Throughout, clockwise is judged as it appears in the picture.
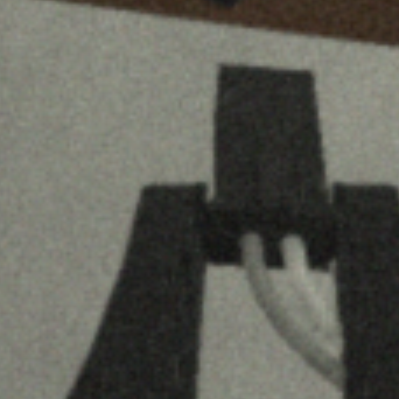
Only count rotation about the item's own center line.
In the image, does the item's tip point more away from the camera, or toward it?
Away
